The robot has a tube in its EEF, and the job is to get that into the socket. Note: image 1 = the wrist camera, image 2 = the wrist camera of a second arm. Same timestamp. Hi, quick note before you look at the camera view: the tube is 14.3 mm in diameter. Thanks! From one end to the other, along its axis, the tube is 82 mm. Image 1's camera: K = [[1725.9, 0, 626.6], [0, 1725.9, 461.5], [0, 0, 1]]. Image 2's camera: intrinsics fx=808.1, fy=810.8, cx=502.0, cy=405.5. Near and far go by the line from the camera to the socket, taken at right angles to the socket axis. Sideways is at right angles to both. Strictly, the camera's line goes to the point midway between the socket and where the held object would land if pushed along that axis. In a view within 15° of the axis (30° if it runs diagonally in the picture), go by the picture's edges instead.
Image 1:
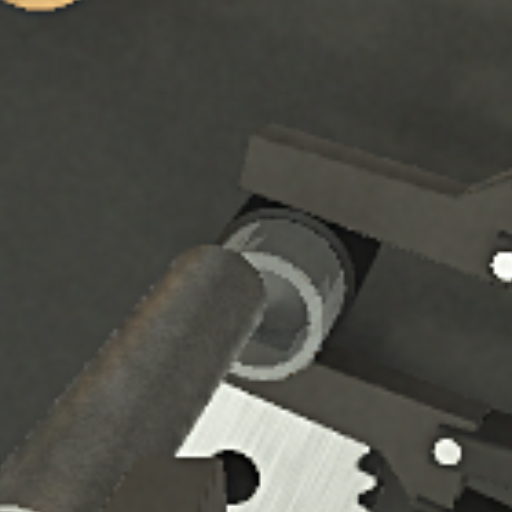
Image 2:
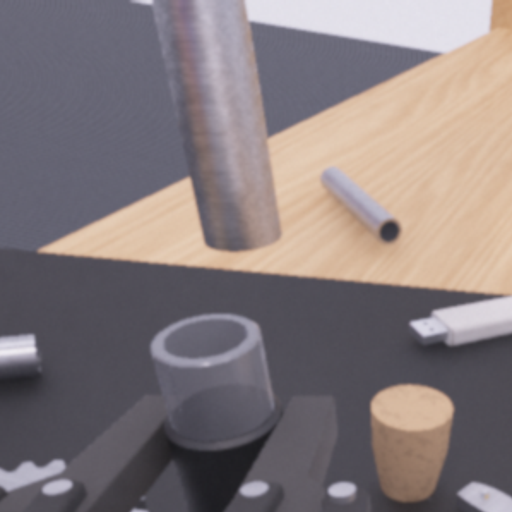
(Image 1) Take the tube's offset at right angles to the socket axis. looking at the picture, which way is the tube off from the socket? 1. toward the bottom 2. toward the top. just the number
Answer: 2
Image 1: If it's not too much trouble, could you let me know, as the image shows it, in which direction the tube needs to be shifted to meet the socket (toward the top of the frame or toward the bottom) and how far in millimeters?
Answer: Toward the bottom of the frame, 10.6 mm
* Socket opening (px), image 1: [256, 318]
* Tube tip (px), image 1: [215, 294]
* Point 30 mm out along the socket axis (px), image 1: [209, 393]
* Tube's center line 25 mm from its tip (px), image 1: [168, 359]
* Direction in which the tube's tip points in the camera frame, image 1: [0.02, -0.41, 0.91]
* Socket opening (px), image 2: [206, 337]
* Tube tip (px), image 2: [243, 236]
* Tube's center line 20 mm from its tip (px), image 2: [223, 128]
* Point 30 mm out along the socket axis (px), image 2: [171, 189]
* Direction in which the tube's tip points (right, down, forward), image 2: [0.00, 0.83, 0.56]
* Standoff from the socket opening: 19.5 mm
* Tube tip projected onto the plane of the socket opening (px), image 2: [260, 328]
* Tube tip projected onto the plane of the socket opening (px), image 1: [246, 251]
